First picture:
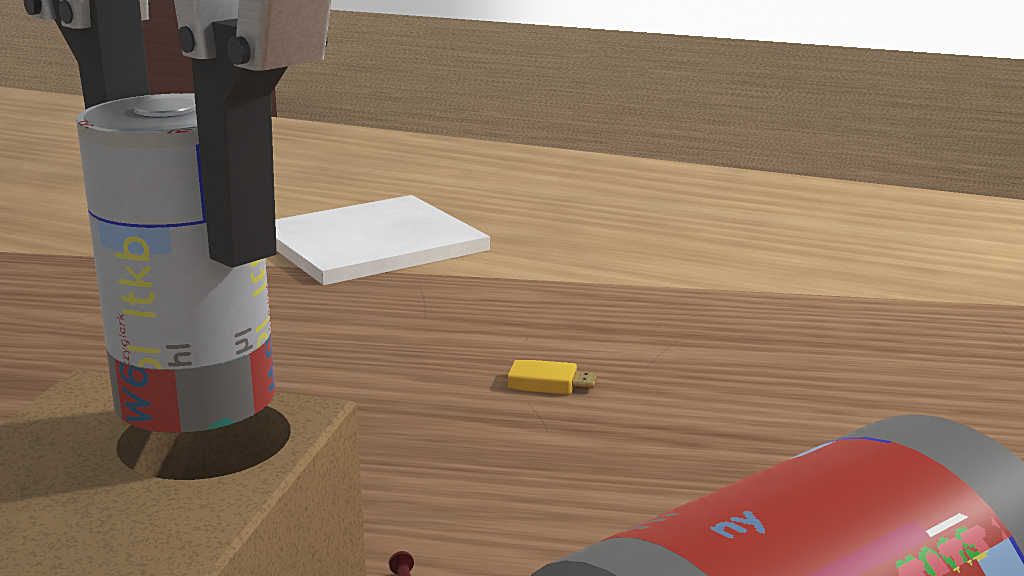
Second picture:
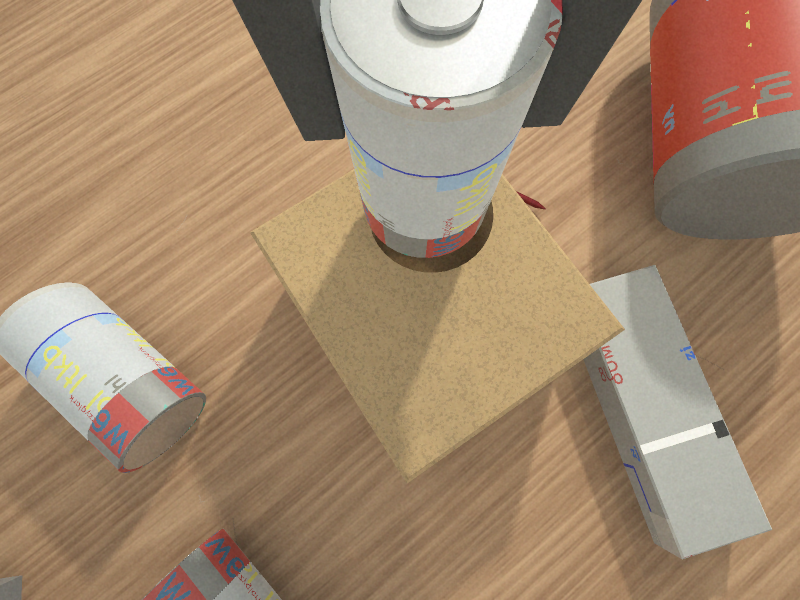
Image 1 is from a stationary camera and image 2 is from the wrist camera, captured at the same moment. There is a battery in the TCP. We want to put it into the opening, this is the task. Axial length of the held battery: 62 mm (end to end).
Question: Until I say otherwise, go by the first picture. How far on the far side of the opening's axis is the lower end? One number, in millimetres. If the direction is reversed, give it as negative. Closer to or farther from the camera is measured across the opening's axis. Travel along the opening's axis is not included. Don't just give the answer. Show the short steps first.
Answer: The first picture: lower end at (195,396), opening at (204,437)
The second picture: lower end at (424,199), opening at (430,212)
Let g be the gap along the axis, d the offset away from the first picture's camera, and s the offset to the right in the first picture
s ≈ -1.0 mm
In the first picture it looks 8.5 mm out along the axis: 0.89 g + 0.46 d = 8.5
In the second picture it looks -2.0 mm across the axis (right is positive): -0.94 d + 0.34 s = -2.0
Solving: g = 8.6 mm, d = 1.8 mm
Answer: +1.8

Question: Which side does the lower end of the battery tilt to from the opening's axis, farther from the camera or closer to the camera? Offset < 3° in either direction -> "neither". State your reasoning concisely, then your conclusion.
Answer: Lower end at (195,396)
50 mm back along its center line: (171,166)
If it were straight, that would be at (171,166)
The difference has a component of 0.0 px closer to the camera
At about 1.36 px/mm, that's 0.0 / 1.36 = 0.0 mm
Its rear end leans asin(0.0 / 50) = 0° that way
Answer: neither

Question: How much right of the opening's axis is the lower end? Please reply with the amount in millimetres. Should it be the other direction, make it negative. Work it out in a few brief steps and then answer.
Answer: Lower end at (195,396), opening at (204,437)
Gap along the axis ≈ 8.7 mm
Pushed straight in, it lands at (199,433)
Its miss has a component of 4.7 px left
Scale that way ≈ 4.88 px/mm
Offset = 4.7 / 4.88 = 1.0 mm
Answer: -1.0

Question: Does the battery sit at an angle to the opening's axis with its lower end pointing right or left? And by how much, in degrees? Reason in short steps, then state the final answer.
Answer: Lower end at (195,396)
50 mm back along its center line: (171,166)
If it were straight, that would be at (171,166)
The difference has a component of 0.0 px left
At about 5.3 px/mm, that's 0.0 / 5.3 = 0.0 mm
Its rear end leans asin(0.0 / 50) = 0° that way
Answer: 0°
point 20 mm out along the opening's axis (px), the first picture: (195,350)
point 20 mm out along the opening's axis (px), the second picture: (434,178)
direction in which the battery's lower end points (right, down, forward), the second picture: [0.02, 0.22, 0.98]
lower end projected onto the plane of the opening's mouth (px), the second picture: (423,212)

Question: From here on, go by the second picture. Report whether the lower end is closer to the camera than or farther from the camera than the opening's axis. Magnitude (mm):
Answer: closer, 0.3 mm
